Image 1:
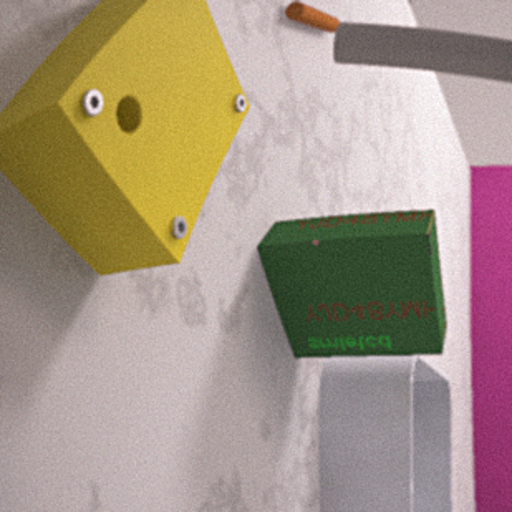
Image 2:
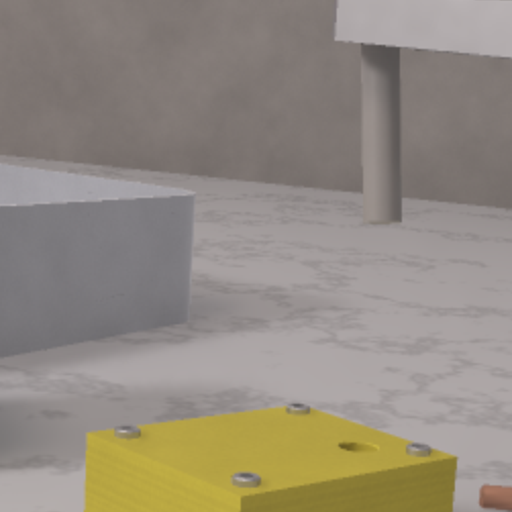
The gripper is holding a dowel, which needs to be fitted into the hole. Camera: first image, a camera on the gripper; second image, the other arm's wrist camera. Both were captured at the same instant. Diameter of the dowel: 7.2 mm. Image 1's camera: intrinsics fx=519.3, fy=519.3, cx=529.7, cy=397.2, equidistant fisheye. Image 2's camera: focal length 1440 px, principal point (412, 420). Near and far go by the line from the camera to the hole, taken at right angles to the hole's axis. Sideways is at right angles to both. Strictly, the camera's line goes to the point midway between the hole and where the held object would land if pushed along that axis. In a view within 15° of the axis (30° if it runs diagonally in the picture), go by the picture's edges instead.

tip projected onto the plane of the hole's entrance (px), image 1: (126, 95)
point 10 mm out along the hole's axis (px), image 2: (362, 397)
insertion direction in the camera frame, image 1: [-1.00, 0.01, -0.03]
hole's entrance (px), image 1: (129, 114)
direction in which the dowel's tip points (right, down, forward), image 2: [0.01, 1.00, 0.06]
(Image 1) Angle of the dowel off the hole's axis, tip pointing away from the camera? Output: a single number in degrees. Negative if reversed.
-2
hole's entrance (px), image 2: (358, 446)
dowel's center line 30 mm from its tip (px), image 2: (380, 59)
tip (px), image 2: (382, 222)
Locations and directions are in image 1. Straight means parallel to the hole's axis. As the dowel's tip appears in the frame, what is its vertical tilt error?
Tip tilted up
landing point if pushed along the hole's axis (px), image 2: (363, 451)
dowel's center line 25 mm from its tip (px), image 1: (494, 58)
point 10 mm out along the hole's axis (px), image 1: (168, 102)
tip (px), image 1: (339, 42)
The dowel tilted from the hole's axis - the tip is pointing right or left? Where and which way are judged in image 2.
right
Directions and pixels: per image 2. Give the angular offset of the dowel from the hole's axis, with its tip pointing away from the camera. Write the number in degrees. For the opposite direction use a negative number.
-10
